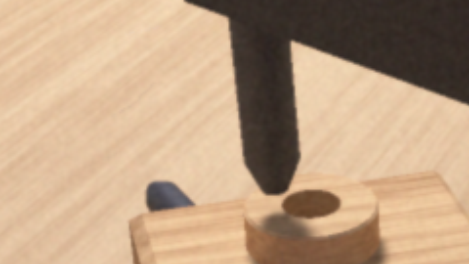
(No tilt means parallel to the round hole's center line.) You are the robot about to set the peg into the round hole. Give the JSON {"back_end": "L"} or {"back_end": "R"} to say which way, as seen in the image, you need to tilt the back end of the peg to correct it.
{"back_end": "R"}

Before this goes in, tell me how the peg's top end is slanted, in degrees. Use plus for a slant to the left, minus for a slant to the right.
+2.1°

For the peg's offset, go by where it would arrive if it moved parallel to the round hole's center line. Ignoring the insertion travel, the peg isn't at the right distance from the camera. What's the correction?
Move it farther from the camera.

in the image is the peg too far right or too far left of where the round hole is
too far left
